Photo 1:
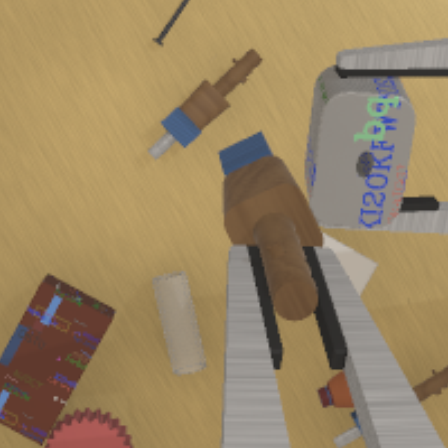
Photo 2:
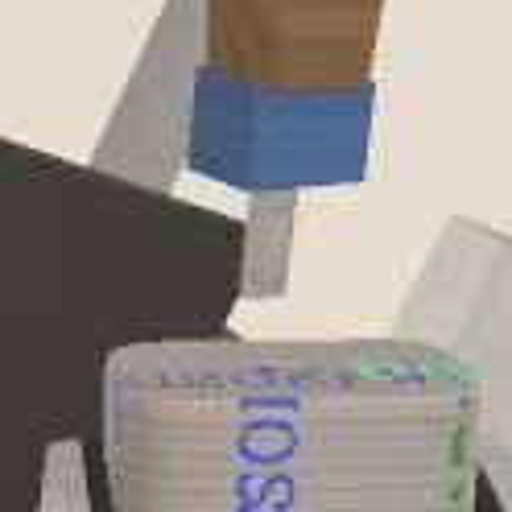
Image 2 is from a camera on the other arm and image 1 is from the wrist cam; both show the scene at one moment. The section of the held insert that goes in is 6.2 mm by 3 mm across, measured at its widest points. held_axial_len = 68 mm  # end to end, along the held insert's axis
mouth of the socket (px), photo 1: (364, 165)
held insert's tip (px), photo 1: (248, 150)
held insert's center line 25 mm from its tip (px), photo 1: (262, 195)
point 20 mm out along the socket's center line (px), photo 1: (376, 206)
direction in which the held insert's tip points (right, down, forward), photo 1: [0.02, -0.31, 0.95]
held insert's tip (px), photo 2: (262, 294)
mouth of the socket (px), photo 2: (286, 369)
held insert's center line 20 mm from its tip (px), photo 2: (282, 113)
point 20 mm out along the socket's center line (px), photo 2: (294, 157)
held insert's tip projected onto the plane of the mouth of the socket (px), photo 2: (261, 304)
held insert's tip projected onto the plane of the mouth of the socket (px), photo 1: (248, 148)
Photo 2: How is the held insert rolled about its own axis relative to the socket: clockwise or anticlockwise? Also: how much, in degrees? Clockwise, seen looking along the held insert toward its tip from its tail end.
anticlockwise, 29.7°
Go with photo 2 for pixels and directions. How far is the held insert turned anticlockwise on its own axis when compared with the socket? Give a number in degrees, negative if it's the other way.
29.7
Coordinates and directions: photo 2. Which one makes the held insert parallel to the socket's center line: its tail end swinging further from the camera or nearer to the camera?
further
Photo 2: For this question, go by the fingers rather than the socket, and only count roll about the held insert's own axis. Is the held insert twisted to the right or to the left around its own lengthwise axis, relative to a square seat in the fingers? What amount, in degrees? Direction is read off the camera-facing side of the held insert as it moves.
right, 29.5°
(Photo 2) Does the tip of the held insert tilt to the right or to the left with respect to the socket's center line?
left
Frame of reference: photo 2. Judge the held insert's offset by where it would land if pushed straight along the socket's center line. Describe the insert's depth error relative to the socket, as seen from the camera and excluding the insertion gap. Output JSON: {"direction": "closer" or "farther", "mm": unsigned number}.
{"direction": "farther", "mm": 27}
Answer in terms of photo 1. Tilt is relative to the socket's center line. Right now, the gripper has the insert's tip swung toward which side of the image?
Left
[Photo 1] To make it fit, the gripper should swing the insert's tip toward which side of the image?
Right
